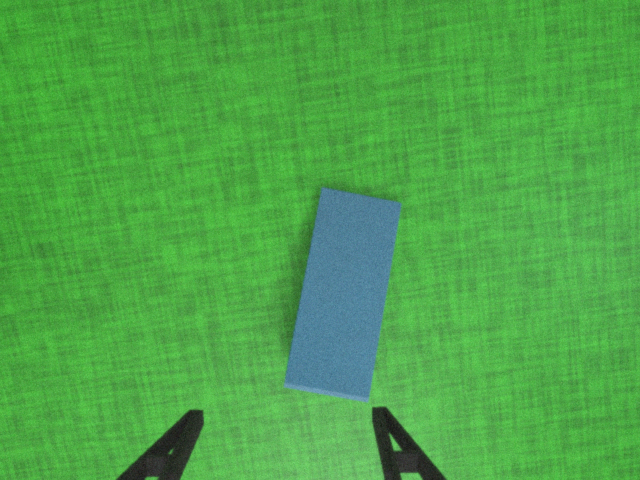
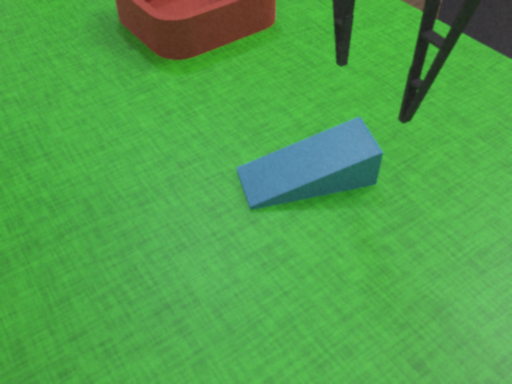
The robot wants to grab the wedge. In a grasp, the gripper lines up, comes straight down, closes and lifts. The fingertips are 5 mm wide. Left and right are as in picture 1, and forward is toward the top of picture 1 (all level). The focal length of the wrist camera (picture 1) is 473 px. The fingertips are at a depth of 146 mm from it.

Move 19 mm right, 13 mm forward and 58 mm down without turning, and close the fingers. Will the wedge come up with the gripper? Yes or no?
Yes

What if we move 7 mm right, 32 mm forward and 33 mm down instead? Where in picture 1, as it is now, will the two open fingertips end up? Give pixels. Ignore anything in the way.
(241, 289) and (382, 287)

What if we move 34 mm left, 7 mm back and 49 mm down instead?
(150, 370) and (275, 368)

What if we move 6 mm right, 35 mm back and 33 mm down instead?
(243, 454) and (376, 452)

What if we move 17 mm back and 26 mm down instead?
(222, 422) and (363, 420)

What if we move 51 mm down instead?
(233, 352) and (358, 350)

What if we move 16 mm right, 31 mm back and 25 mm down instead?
(264, 457) and (404, 455)

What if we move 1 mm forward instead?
(203, 414) and (372, 412)

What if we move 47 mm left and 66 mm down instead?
(134, 338) and (250, 337)
